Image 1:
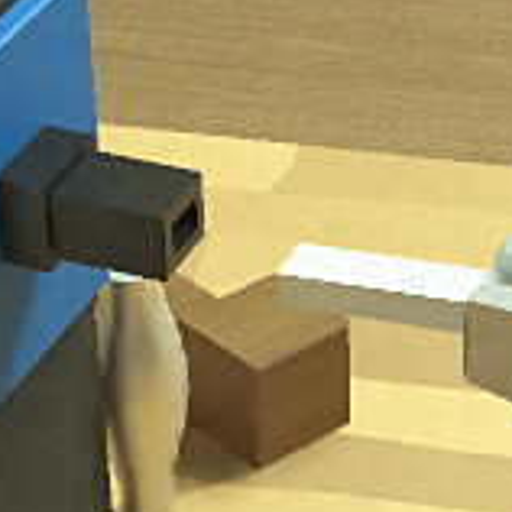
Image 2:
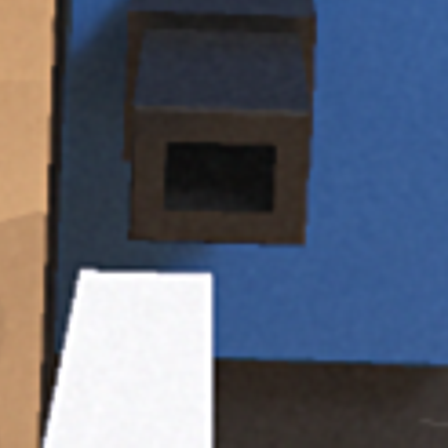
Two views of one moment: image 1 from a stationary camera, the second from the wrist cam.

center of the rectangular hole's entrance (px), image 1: x=184, y=227
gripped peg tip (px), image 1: x=290, y=273
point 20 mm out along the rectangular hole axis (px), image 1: x=285, y=248
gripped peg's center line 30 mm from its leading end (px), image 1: x=447, y=297
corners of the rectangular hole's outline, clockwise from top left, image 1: x=196, y=196, x=197, y=228, x=173, y=258, x=171, y=225
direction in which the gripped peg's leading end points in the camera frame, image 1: [-0.93, -0.19, 0.30]
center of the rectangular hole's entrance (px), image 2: x=219, y=177
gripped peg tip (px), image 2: x=144, y=315
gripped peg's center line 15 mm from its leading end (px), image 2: x=134, y=415
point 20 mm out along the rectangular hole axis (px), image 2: x=219, y=283
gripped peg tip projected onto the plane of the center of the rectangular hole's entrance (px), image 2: x=157, y=185
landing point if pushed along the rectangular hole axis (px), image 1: x=171, y=248
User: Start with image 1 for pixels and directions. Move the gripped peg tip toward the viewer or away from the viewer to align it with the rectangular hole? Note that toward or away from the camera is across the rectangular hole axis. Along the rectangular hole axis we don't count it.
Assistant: away
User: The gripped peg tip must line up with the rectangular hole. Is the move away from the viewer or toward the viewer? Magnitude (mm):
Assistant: away, 4.5 mm
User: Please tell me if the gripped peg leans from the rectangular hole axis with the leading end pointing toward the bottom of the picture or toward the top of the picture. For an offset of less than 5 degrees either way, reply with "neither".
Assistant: neither
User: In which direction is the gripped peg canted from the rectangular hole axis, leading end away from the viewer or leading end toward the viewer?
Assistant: away
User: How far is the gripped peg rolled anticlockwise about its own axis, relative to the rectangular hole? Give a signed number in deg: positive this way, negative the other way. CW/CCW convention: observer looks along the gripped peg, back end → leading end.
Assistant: 0.1
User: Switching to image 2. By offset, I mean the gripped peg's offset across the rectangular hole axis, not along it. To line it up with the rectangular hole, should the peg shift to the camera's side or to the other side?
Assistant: the camera's side
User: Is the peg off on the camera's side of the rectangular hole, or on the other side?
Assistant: the other side
